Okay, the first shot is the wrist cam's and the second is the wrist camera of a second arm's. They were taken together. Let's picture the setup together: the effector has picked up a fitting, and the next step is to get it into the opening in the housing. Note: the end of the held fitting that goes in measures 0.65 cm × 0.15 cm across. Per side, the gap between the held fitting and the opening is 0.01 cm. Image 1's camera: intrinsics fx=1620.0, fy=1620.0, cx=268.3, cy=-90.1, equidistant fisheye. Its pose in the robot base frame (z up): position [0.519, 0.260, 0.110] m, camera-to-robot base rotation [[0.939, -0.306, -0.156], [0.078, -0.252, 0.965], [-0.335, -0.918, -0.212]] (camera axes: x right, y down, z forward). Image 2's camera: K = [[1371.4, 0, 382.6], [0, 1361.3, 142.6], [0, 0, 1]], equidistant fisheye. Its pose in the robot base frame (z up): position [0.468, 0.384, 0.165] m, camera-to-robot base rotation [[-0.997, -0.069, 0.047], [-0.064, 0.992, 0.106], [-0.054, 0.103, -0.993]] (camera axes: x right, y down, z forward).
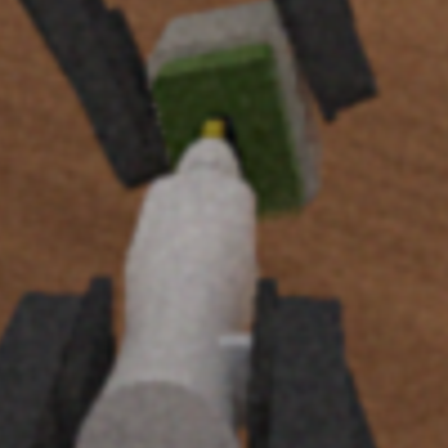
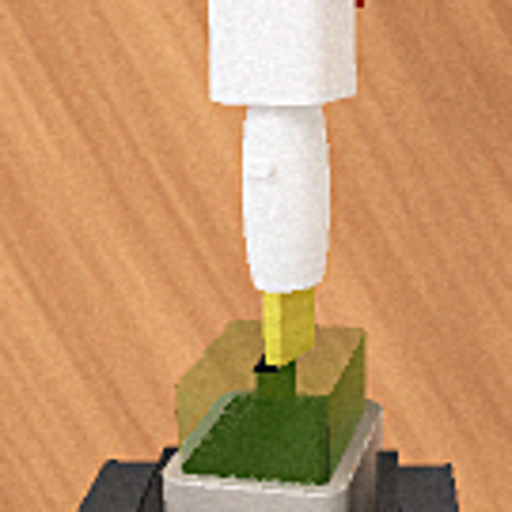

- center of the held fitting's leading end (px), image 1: (214, 149)
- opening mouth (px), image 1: (227, 147)
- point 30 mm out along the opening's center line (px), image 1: (200, 244)
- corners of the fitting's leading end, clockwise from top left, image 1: (206, 120), (221, 120), (221, 179), (207, 179)
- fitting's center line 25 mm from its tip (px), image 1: (198, 241)
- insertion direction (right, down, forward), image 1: [0.05, -0.14, 0.99]
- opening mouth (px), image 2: (275, 357)
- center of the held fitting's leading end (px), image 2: (290, 355)
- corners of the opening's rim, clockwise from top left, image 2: (275, 343), (295, 344), (275, 372), (254, 370)
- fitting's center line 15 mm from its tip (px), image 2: (286, 181)
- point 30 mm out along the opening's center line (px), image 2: (267, 4)
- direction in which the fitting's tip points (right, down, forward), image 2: [0.01, 0.99, 0.15]
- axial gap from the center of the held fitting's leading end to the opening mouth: 0.3 mm
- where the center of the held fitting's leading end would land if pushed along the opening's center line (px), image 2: (290, 358)
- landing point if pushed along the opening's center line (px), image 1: (214, 149)

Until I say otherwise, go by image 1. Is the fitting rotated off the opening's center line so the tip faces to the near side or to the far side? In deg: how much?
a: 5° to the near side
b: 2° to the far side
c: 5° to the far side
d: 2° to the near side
d

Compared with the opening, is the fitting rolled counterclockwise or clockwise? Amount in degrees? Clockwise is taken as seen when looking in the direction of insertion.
clockwise, 12°

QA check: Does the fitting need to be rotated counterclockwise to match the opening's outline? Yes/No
Yes

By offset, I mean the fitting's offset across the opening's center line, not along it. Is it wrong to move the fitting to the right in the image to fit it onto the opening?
No

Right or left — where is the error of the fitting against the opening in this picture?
Left

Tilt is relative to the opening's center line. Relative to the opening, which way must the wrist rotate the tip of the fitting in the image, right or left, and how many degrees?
Right, 2 degrees

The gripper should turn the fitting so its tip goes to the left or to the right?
So the tip goes to the right.

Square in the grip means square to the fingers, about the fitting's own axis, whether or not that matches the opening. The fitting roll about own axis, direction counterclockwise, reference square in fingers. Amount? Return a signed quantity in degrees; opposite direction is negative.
0
